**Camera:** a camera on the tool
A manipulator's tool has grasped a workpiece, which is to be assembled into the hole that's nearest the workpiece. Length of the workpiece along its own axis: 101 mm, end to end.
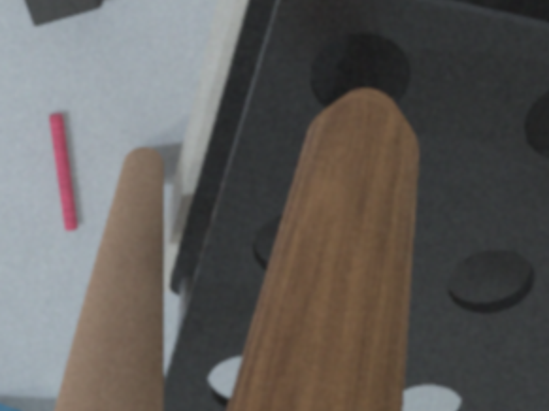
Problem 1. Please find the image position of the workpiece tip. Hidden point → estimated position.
(367, 116)

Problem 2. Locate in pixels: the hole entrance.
(360, 76)

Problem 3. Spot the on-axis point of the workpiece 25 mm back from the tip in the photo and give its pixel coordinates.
(352, 198)

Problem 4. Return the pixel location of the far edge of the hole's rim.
(368, 117)

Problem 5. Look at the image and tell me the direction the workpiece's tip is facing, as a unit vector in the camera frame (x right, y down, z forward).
[0.19, -0.39, 0.90]

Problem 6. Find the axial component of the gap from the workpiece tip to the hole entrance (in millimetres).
11.5

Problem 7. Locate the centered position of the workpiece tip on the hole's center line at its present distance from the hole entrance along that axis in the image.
(367, 111)

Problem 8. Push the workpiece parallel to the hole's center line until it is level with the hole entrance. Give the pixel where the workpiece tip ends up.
(359, 81)

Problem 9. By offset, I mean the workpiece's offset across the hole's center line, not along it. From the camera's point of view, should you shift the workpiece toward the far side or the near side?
The near side

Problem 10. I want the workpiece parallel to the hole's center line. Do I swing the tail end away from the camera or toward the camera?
away

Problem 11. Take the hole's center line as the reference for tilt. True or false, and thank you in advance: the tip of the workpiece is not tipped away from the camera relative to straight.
False

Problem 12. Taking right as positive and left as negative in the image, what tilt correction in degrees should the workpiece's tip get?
-11°

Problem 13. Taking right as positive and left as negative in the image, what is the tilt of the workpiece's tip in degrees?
11°
